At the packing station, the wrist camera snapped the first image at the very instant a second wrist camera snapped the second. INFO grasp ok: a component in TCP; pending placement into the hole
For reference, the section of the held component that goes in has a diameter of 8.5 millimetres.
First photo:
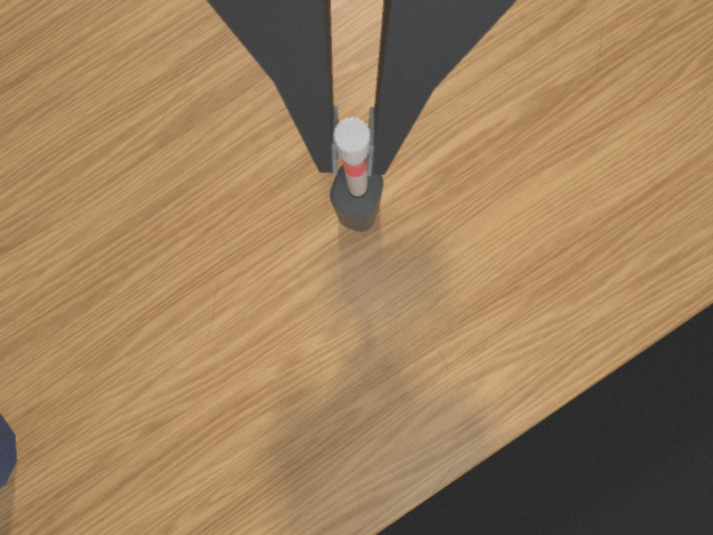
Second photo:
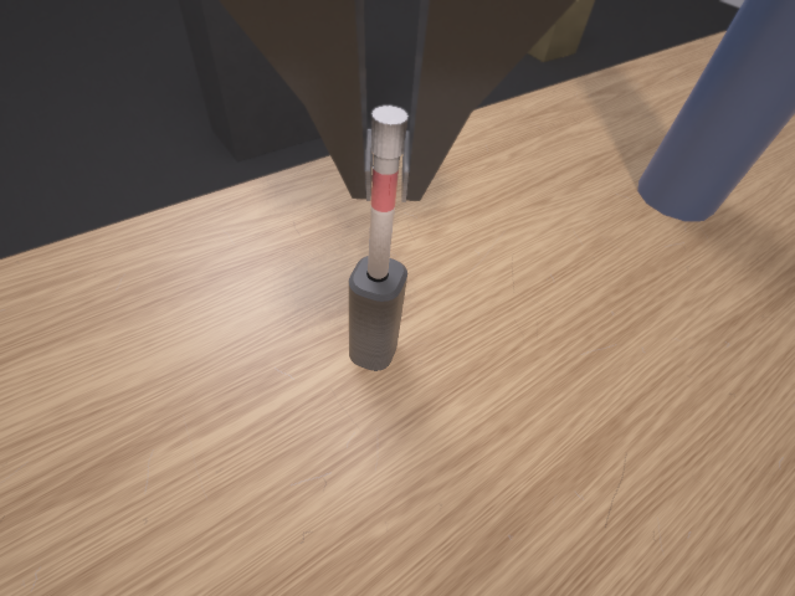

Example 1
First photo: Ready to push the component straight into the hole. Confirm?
Yes. It's lined up and straight, so slide it straight in.

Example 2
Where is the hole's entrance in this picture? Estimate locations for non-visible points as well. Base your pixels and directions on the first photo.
(357, 188)

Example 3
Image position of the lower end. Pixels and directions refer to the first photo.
(357, 187)

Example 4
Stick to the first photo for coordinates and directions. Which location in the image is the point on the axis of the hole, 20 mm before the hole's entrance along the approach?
(356, 177)

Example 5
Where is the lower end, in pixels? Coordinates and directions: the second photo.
(377, 271)

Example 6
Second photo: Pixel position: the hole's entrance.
(377, 274)

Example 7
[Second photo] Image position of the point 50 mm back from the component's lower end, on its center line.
(385, 169)

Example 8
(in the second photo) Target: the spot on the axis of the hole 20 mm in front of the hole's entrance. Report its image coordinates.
(380, 239)

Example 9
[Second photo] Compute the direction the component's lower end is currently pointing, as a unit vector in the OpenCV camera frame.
[-0.09, 0.63, 0.77]

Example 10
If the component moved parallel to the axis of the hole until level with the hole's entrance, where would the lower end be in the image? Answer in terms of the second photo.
(377, 274)

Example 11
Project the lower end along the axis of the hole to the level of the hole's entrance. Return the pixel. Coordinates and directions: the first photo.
(357, 188)
